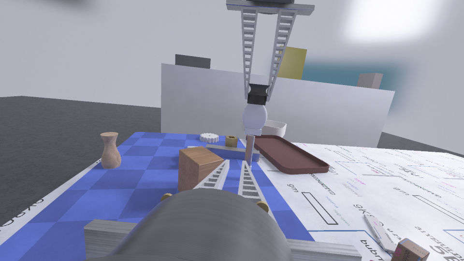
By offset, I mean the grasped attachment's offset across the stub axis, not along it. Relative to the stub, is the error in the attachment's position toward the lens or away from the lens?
Toward the lens
